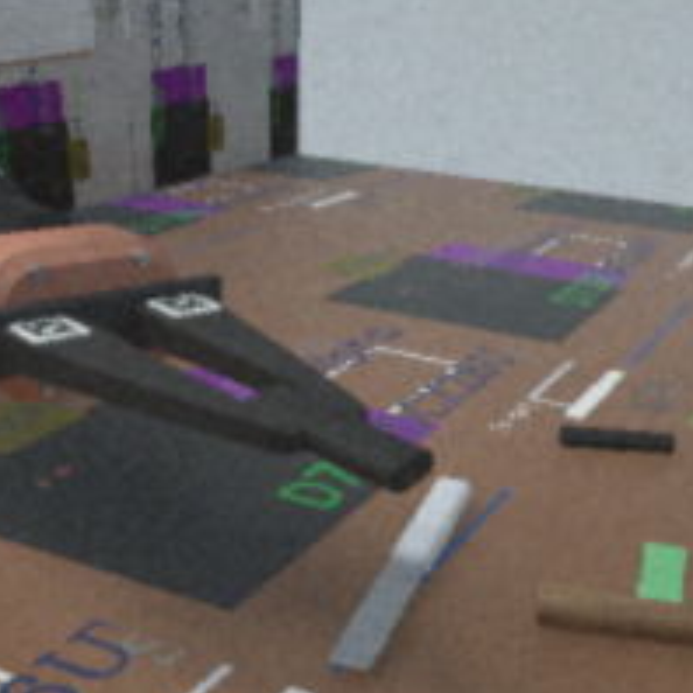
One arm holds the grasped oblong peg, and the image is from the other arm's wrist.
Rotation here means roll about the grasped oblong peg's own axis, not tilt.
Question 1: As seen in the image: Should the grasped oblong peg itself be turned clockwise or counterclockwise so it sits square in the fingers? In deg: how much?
Clockwise, 14°

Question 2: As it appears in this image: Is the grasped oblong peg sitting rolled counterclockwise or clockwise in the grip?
Counterclockwise
